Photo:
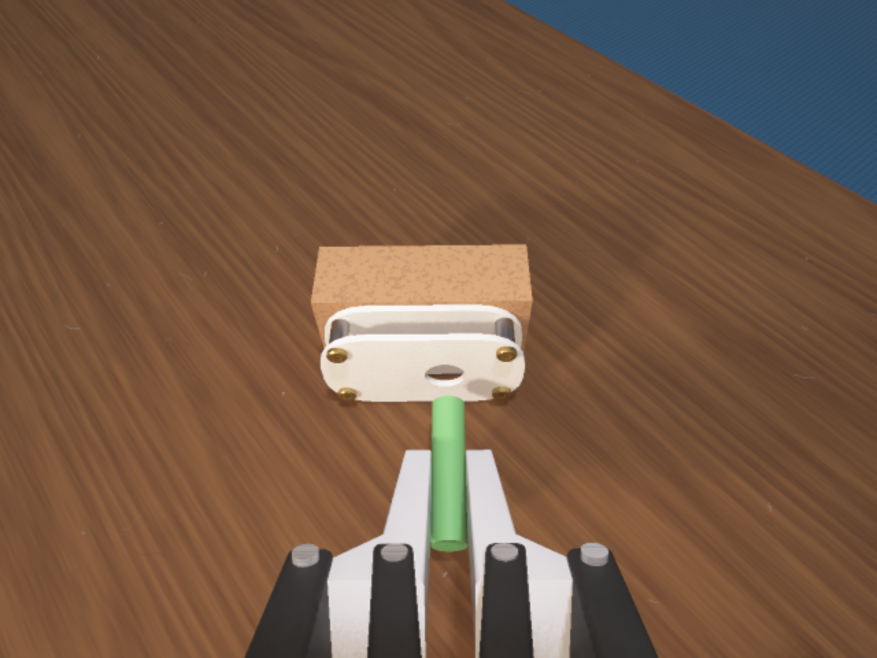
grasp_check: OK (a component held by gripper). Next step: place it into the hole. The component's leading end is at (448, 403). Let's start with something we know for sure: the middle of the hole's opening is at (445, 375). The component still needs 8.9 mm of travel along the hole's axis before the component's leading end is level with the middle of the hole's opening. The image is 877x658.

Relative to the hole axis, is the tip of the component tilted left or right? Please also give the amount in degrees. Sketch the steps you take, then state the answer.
Tip at (448, 403)
30 mm back along its center line: (449, 514)
If it were straight, that would be at (449, 514)
The difference has a component of 0.1 px left
At about 4.2 px/mm, that's 0.1 / 4.2 = 0.0 mm
Its rear end leans asin(0.0 / 30) = 0° that way
So: 0 degrees
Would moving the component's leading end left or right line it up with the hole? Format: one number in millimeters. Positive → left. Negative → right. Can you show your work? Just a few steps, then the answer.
Tip at (448, 403), hole at (445, 375)
Gap along the axis ≈ 8.9 mm
Pushed straight in, it lands at (448, 375)
Its miss has a component of 3.1 px right
Scale that way ≈ 3.64 px/mm
Offset = 3.1 / 3.64 = 0.9 mm
So: 0.9
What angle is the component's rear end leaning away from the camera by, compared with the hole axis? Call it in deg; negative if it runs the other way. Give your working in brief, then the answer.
Tip at (448, 403)
30 mm back along its center line: (449, 514)
If it were straight, that would be at (449, 514)
The difference has a component of 0.1 px toward the camera
At about 1.47 px/mm, that's 0.1 / 1.47 = 0.1 mm
Its rear end leans asin(0.1 / 30) = 0° that way
So: 0
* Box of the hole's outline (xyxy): [424, 364, 465, 386]
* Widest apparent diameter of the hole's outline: 40 px
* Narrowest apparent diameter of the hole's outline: 21 px
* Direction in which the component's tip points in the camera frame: [0.00, -0.81, 0.59]
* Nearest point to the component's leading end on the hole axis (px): (445, 404)
